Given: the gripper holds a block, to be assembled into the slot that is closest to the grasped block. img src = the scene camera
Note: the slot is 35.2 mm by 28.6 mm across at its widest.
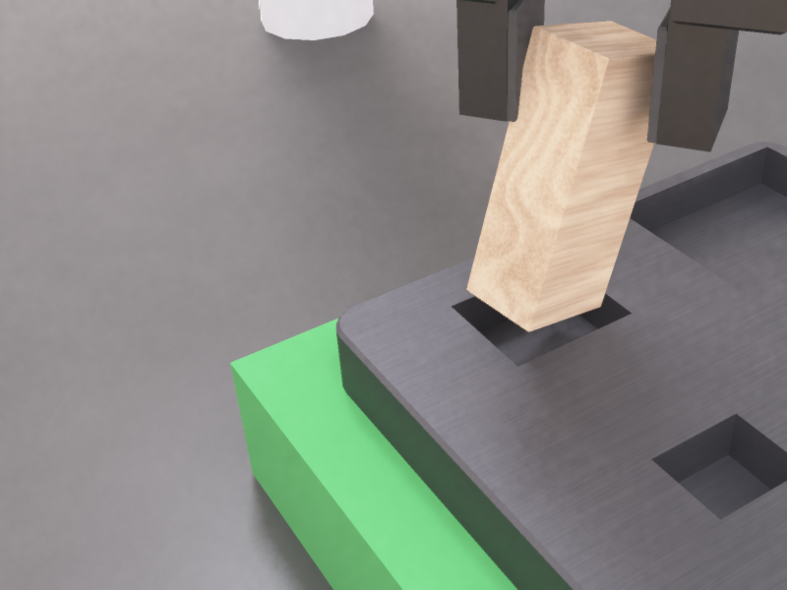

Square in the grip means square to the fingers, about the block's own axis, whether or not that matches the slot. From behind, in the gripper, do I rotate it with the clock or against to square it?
against
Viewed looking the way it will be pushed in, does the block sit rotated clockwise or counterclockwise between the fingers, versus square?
clockwise
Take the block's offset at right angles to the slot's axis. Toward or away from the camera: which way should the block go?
Away from the camera
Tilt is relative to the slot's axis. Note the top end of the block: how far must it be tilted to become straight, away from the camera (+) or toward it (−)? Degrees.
-9°
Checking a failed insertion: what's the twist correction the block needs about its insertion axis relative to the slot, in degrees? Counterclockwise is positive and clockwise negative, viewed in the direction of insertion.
-10°
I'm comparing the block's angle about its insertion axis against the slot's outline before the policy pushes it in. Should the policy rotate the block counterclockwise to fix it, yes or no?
No.
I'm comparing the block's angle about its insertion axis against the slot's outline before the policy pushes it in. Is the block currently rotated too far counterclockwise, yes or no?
Yes.
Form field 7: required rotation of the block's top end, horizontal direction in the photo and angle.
Left, 13°
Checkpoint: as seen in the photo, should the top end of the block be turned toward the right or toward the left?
left
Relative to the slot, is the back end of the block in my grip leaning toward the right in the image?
Yes
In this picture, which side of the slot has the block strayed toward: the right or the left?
It has strayed toward the left.
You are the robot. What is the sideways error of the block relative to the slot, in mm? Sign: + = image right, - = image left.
-2 mm
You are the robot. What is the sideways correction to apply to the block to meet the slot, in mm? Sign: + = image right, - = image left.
+2 mm
